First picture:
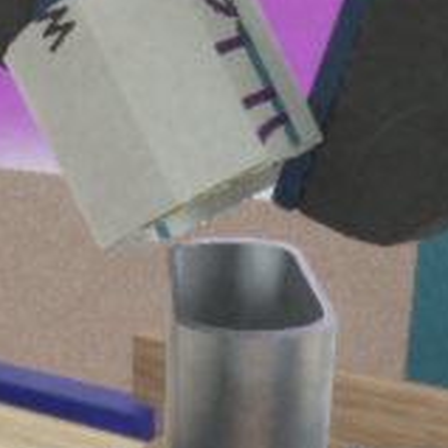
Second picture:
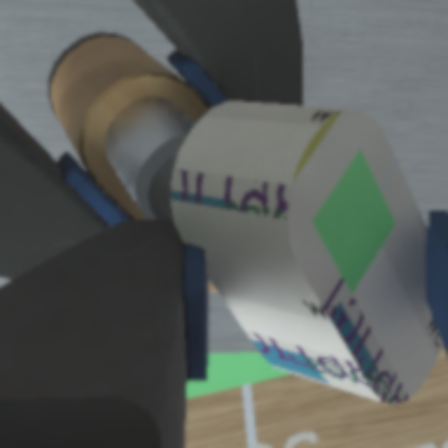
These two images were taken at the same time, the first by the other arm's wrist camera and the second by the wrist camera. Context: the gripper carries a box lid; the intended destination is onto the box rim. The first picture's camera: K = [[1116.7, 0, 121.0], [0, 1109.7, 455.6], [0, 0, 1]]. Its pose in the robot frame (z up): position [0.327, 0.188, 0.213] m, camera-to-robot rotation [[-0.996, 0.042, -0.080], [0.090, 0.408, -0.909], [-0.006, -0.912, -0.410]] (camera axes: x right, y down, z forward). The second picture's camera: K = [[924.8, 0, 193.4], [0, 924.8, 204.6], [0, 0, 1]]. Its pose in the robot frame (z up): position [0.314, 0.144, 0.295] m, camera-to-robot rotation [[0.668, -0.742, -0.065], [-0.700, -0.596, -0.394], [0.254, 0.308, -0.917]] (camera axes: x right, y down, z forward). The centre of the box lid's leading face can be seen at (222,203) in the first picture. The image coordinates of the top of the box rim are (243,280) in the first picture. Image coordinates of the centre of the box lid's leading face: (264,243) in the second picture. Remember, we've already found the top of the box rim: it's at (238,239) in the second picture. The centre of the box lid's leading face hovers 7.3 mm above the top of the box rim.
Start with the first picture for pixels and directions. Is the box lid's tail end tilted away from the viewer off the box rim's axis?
Yes

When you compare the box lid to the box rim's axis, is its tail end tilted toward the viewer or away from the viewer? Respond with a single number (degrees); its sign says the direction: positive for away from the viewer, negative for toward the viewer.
14.3

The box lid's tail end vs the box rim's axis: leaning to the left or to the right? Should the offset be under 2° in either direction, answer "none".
Left

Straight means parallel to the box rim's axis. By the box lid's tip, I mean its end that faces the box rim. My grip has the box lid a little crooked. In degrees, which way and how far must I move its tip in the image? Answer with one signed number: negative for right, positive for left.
28.3°

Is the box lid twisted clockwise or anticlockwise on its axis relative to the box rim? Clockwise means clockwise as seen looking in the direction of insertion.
Clockwise

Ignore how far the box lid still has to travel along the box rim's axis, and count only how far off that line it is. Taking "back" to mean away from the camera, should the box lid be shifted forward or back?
back

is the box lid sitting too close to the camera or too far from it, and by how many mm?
too close to the camera, 1 mm

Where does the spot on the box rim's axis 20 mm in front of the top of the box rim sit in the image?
(252,50)

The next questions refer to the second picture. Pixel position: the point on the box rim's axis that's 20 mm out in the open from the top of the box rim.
(291,300)

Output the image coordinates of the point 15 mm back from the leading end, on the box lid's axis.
(365,263)

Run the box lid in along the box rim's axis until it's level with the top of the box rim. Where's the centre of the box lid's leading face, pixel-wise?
(246,224)

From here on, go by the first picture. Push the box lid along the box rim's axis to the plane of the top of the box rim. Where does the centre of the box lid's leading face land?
(219,283)
